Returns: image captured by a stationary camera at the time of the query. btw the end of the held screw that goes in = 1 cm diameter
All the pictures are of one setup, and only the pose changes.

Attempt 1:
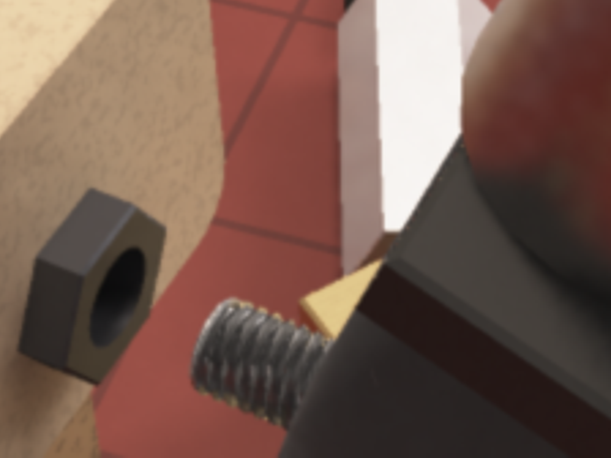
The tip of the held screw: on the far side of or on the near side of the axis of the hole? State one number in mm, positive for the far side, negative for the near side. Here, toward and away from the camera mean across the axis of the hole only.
1.2
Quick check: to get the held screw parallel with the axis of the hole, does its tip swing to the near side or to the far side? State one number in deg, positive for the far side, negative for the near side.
-1
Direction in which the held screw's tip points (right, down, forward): [-0.88, -0.29, 0.37]
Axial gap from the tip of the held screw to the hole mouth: 10.8 mm

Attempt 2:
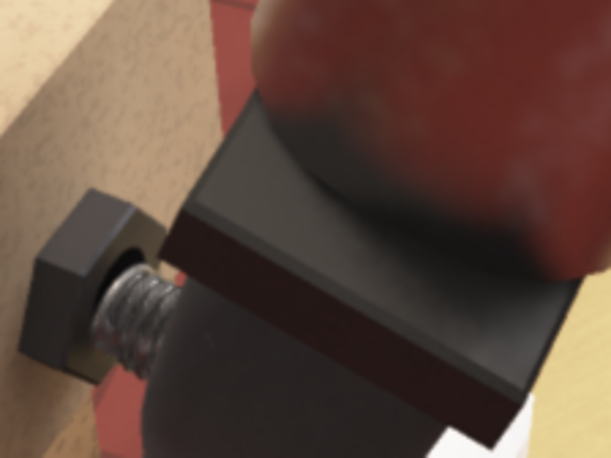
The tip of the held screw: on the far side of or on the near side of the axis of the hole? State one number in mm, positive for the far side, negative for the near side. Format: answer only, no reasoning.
-1.3
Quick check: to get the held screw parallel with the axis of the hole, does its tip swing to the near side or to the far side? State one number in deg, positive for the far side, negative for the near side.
-1
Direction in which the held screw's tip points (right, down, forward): [-0.83, -0.39, 0.39]
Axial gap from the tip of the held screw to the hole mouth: 1.2 mm

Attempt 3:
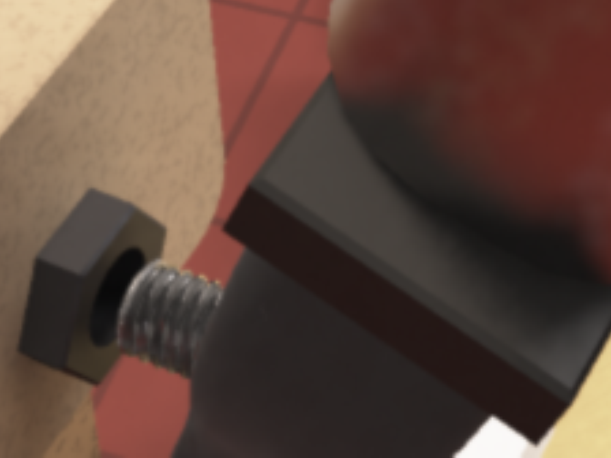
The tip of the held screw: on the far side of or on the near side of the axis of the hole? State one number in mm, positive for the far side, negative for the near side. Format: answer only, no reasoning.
0.0
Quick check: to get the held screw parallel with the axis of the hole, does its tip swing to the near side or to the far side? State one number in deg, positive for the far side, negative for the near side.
0
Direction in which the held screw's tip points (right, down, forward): [-0.90, -0.28, 0.35]
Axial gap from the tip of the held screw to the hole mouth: 2.6 mm

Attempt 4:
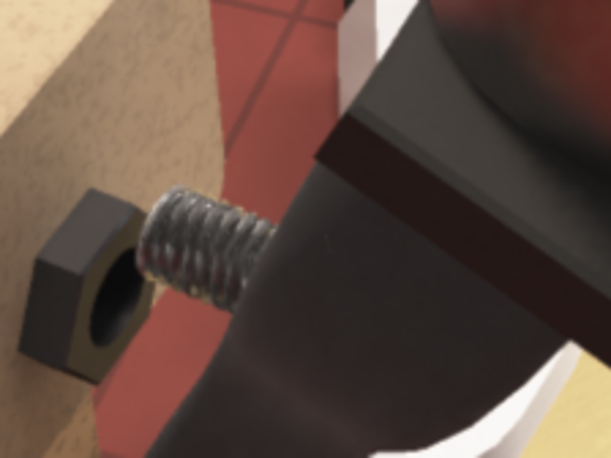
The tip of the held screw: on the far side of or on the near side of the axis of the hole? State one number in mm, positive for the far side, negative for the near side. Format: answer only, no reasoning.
-4.1
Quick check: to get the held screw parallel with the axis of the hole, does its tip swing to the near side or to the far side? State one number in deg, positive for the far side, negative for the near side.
-1
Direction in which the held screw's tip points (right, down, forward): [-0.88, -0.30, 0.37]
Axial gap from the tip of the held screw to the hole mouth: 3.5 mm

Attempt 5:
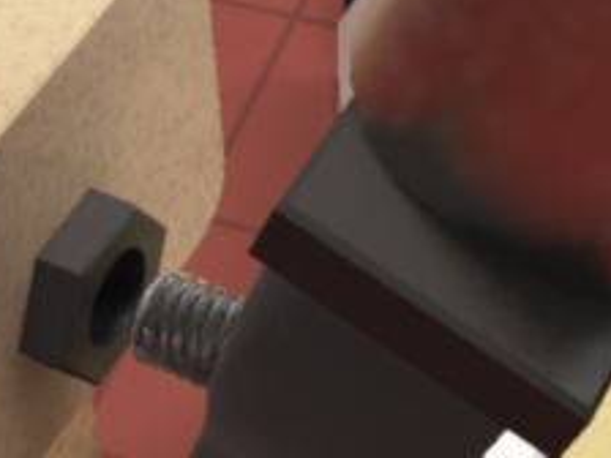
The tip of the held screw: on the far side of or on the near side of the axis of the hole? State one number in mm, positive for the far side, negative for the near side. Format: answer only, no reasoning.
4.3
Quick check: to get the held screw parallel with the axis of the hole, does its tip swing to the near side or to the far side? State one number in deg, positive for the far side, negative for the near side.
0
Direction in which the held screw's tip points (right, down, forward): [-0.89, -0.28, 0.36]
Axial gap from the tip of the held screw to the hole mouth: 2.5 mm

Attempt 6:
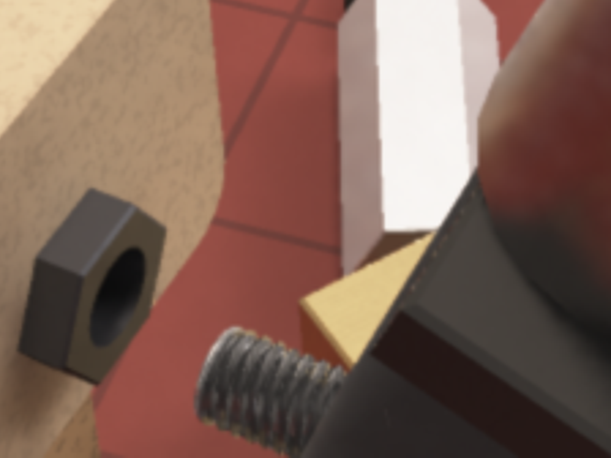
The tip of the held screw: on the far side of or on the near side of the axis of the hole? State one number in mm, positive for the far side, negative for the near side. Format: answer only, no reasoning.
-0.4
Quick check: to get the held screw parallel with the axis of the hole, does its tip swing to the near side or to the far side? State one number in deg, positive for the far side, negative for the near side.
0
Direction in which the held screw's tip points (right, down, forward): [-0.90, -0.28, 0.35]
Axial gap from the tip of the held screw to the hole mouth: 12.9 mm

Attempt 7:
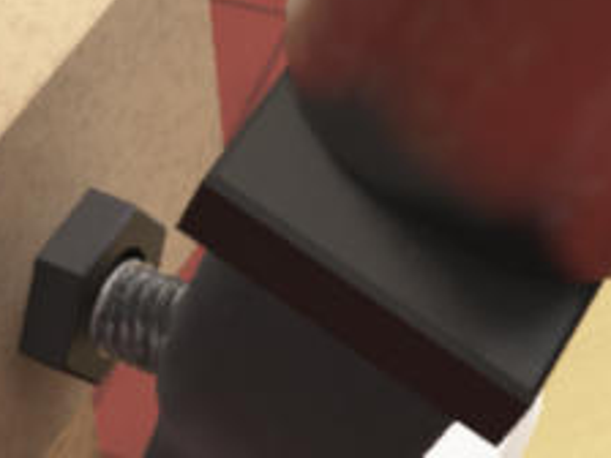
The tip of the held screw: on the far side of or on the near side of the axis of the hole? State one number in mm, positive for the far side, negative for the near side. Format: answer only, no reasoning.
-3.6
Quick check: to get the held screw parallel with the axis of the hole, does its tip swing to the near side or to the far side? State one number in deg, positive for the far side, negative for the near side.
0
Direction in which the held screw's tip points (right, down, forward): [-0.90, -0.28, 0.35]
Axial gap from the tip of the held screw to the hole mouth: 1.6 mm

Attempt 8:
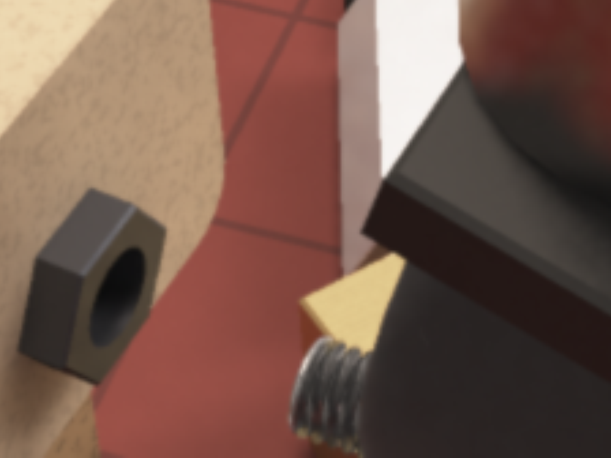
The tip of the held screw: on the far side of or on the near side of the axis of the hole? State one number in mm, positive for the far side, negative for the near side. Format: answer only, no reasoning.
-2.4
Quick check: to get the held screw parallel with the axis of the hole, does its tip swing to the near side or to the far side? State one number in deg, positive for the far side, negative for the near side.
2
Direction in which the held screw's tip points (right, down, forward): [-0.92, -0.24, 0.31]
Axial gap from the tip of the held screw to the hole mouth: 22.7 mm
